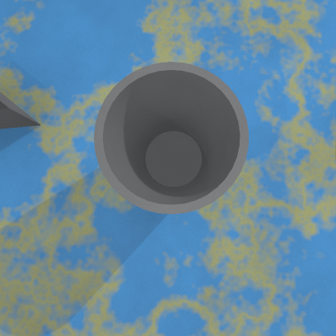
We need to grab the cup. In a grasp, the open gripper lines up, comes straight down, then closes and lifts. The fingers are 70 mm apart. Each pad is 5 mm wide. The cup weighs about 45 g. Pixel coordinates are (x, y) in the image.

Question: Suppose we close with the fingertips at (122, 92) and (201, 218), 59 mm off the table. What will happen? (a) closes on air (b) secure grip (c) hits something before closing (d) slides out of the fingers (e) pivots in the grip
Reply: b
